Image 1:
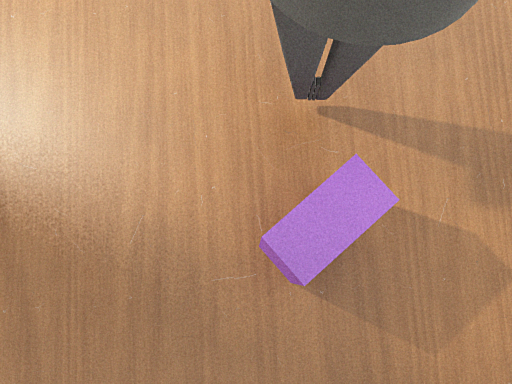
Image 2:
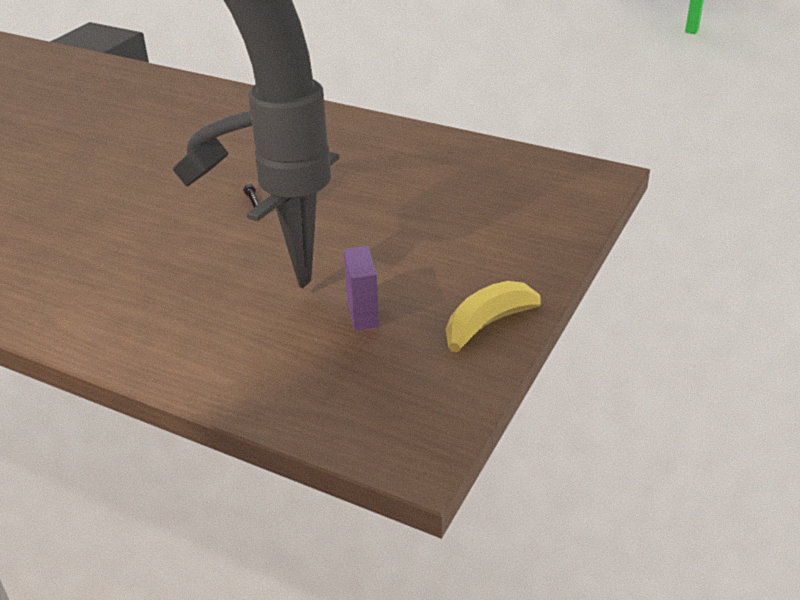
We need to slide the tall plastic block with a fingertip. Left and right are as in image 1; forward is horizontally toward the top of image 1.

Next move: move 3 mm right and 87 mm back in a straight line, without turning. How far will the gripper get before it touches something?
About 38 mm
